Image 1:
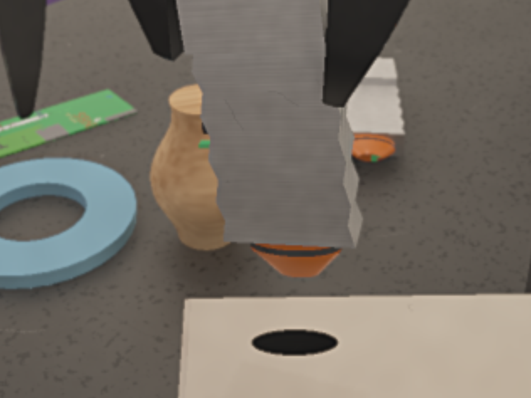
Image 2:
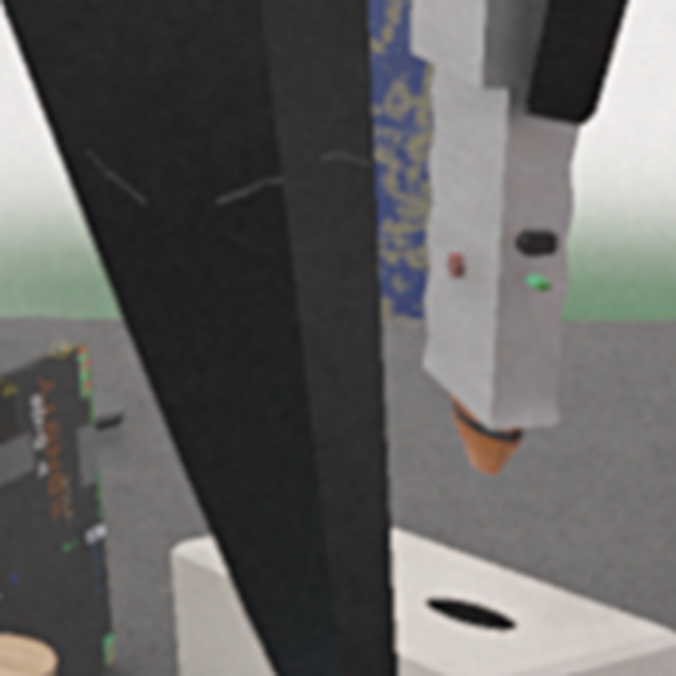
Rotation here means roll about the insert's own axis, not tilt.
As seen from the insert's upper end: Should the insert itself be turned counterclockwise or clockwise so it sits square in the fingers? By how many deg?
9 degrees clockwise
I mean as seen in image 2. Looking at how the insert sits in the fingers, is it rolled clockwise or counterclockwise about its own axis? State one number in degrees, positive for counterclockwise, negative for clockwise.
9
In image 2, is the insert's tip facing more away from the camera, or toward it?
Away
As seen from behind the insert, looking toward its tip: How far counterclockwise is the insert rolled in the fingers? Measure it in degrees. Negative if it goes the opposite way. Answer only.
9
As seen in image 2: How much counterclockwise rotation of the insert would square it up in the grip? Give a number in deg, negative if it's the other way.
-9
